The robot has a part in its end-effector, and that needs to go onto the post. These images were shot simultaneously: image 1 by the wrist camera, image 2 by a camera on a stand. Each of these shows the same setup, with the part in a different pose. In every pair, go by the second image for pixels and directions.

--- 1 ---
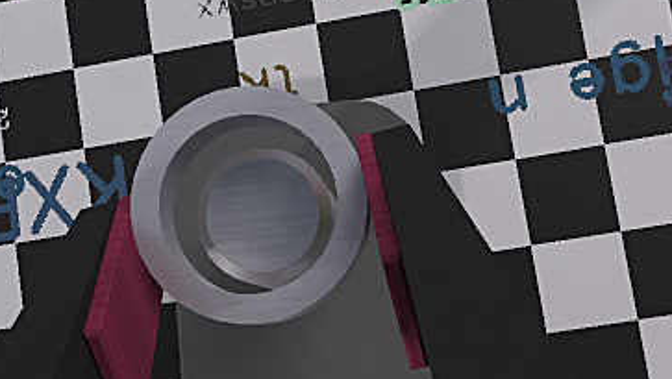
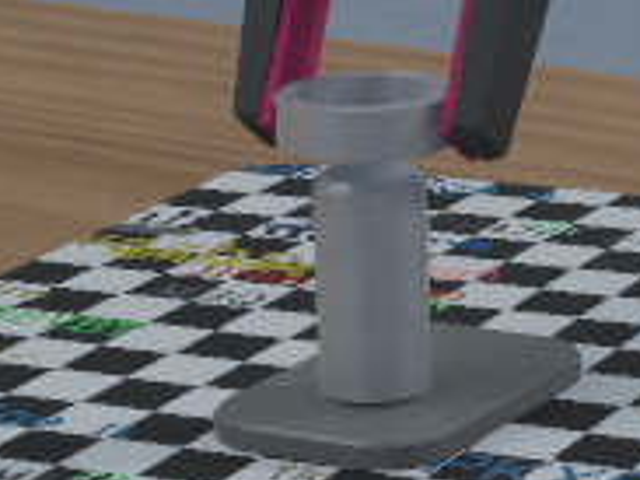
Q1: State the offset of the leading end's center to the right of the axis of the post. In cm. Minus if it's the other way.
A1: 0.00
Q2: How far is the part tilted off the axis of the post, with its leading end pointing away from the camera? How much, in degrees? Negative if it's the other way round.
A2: 0
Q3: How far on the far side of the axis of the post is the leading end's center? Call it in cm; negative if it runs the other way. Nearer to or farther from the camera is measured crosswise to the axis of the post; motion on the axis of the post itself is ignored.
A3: 0.00
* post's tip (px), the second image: (368, 171)
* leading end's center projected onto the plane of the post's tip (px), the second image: (368, 171)

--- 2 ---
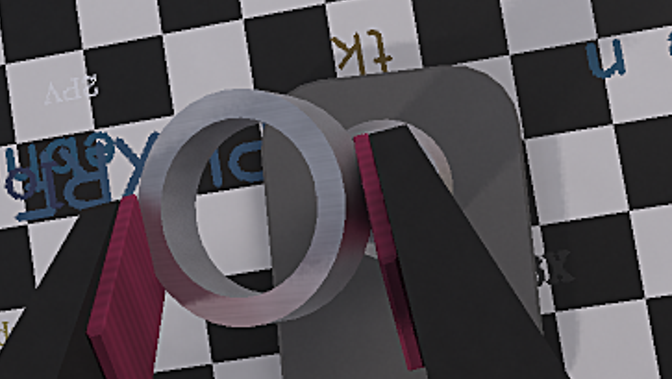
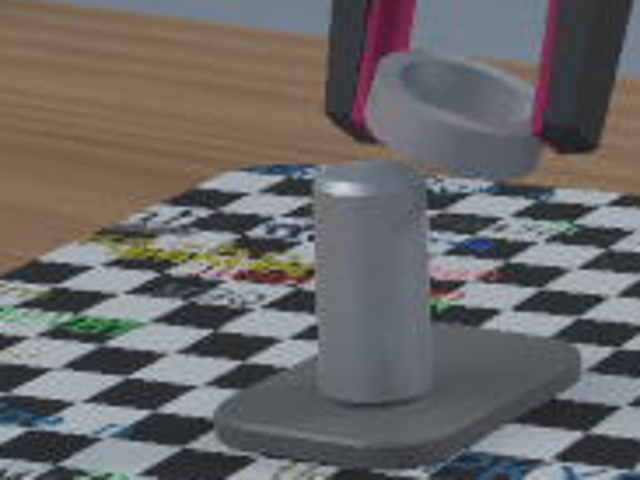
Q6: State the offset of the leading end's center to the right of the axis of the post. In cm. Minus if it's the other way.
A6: 1.44
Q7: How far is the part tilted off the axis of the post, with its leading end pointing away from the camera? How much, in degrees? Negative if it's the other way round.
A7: 10
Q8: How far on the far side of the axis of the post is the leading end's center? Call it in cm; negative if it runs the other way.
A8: -0.68
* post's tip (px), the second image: (368, 171)
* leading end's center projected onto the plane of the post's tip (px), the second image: (452, 177)

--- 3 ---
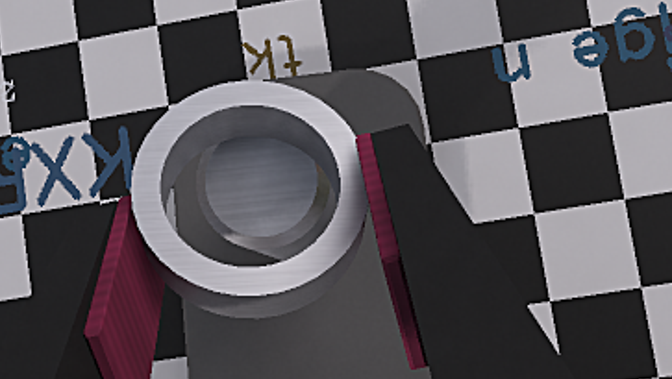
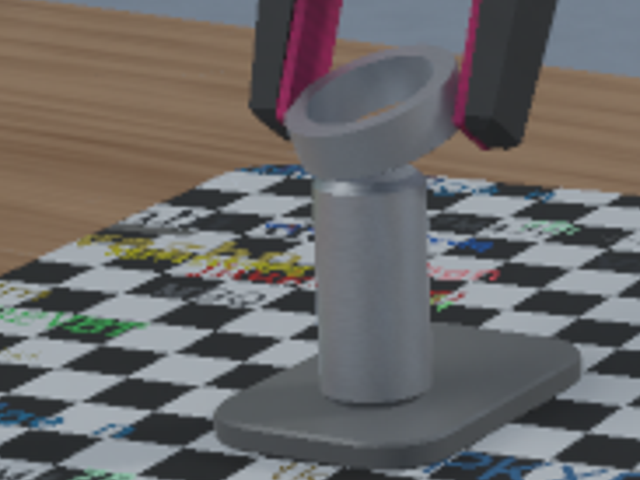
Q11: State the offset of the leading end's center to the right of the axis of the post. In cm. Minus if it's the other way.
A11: 0.34
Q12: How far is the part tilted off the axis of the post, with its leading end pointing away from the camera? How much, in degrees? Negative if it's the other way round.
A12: 11
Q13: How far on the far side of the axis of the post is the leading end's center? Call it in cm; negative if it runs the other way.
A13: 0.38
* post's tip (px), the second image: (368, 171)
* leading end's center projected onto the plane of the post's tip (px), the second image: (388, 165)

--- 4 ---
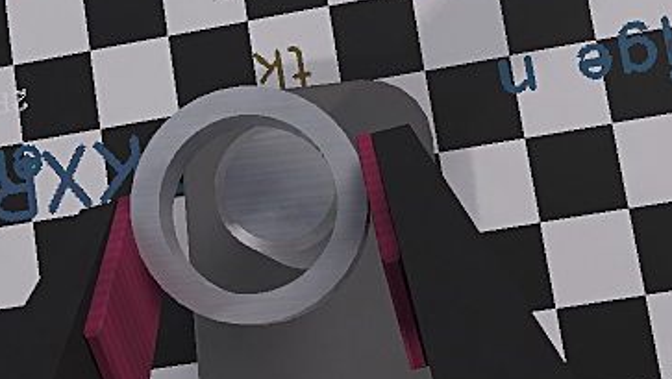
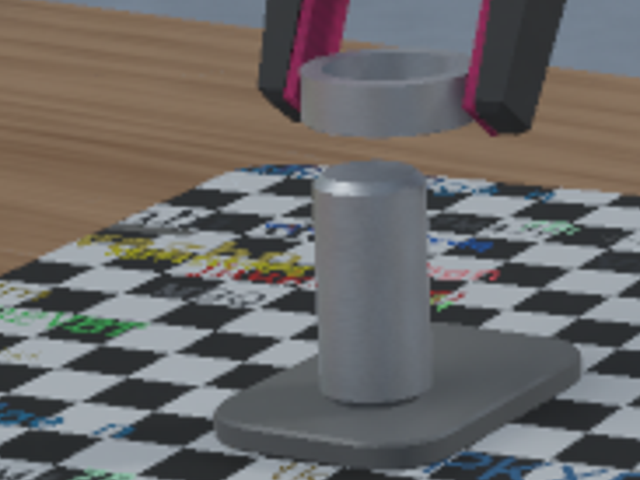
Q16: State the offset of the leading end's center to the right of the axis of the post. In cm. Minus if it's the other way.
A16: 0.43
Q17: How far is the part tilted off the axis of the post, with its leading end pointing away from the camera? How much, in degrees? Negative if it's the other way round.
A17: 0
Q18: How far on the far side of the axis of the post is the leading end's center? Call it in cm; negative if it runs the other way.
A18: 0.25
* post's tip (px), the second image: (368, 171)
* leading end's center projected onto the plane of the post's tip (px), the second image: (393, 167)

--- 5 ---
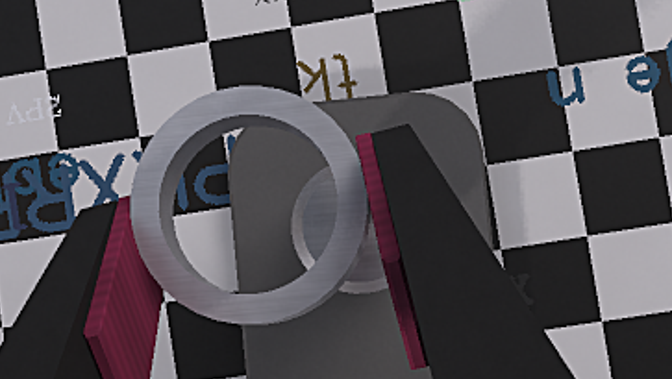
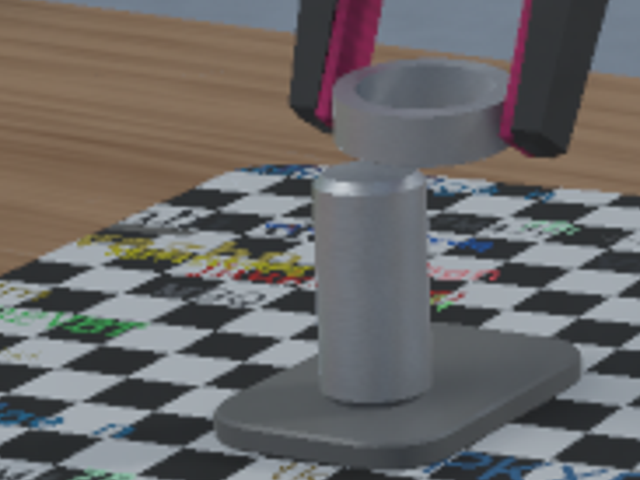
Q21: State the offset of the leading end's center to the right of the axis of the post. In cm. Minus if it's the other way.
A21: 1.01
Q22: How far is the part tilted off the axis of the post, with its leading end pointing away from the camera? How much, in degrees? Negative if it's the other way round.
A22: 6
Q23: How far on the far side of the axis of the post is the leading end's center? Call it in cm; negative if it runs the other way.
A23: -1.03
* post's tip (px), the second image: (368, 171)
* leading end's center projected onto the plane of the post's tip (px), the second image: (427, 183)

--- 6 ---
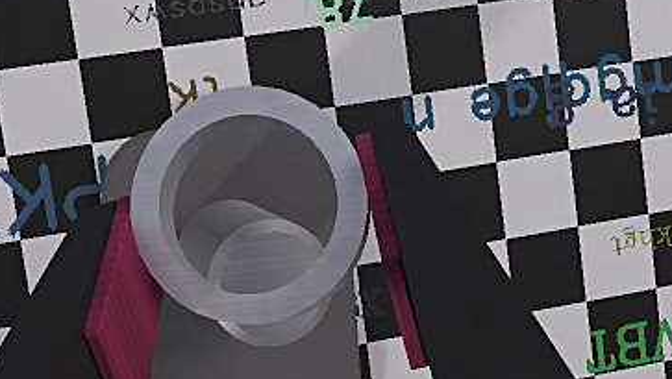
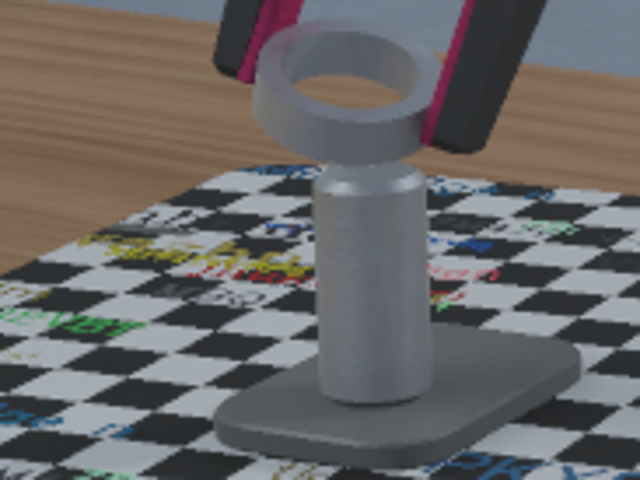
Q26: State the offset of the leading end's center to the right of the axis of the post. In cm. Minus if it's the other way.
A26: -0.37
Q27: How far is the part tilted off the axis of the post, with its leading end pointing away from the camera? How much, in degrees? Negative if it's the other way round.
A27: 21
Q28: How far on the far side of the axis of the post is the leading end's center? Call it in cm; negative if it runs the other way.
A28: -1.32
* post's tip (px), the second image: (368, 171)
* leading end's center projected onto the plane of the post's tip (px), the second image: (348, 191)
